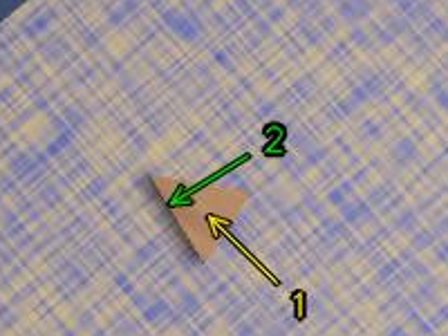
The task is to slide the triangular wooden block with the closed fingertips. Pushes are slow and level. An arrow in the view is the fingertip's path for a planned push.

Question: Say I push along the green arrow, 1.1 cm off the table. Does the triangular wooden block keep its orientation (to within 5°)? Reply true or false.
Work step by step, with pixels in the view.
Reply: The push goes from [247, 156] to [171, 203].
In the view, it goes mostly left.
The center of mass is at [201, 211].
The push's line passes above the center of mass.
Pushing left, above the center of mass, turns it counterclockwise.
Answer: false
